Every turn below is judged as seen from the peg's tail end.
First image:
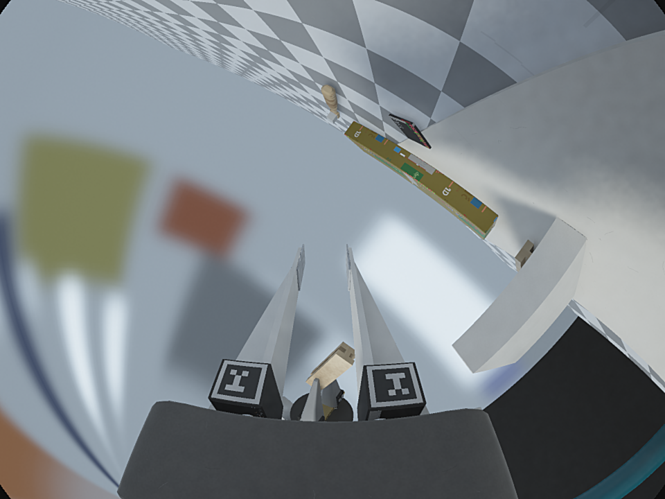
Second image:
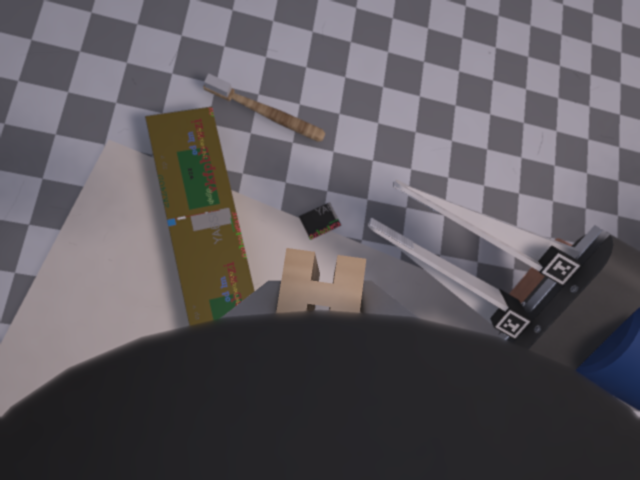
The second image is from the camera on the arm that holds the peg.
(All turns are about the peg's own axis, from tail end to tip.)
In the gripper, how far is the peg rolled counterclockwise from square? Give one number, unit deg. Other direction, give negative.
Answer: -8
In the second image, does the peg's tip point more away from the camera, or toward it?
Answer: Away
